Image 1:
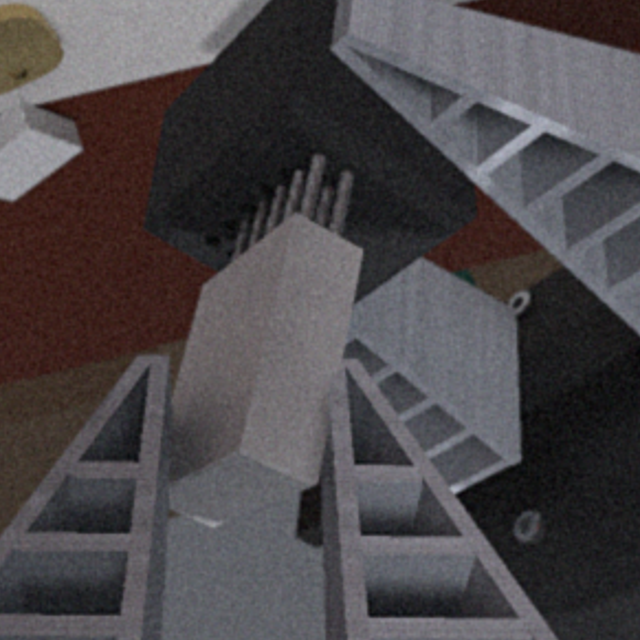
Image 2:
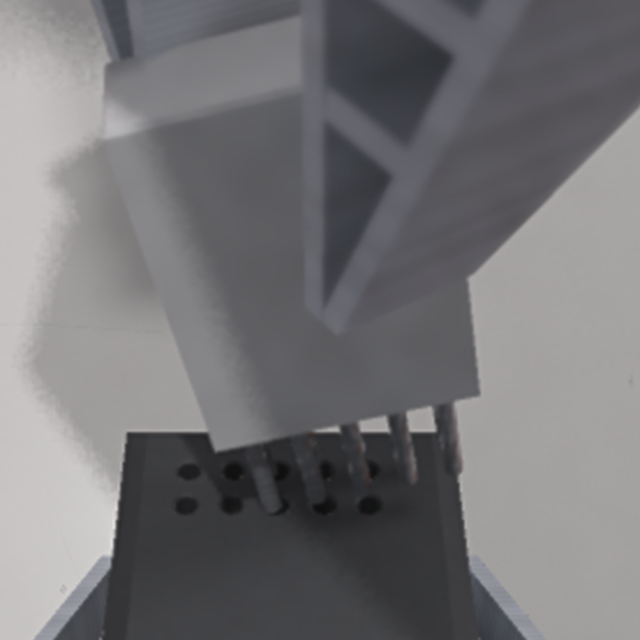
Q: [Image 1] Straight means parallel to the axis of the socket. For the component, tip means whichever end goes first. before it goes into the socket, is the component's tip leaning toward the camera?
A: yes
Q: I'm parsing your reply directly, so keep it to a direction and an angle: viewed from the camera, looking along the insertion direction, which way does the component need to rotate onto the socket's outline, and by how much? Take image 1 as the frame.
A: clockwise 5.3°
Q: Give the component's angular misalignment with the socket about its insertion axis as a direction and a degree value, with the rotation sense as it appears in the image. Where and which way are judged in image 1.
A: anticlockwise 5.3 deg
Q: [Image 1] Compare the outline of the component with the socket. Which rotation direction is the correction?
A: Clockwise
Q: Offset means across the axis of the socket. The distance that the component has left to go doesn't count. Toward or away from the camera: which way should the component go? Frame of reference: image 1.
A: Away from the camera
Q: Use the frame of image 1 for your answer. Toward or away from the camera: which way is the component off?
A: Toward the camera
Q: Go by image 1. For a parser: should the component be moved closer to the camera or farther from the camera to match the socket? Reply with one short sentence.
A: It should be moved farther from the camera.
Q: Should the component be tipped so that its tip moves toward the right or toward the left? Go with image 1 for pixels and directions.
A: Its tip should move toward the left.
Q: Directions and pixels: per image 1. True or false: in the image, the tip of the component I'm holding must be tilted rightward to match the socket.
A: False
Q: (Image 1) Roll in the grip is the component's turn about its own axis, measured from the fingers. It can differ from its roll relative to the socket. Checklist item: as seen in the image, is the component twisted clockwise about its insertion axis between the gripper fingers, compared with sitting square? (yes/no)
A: Yes
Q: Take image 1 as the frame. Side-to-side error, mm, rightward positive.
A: 4 mm
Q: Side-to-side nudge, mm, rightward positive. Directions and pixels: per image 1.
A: -4 mm
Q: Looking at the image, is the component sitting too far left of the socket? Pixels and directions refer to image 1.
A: No
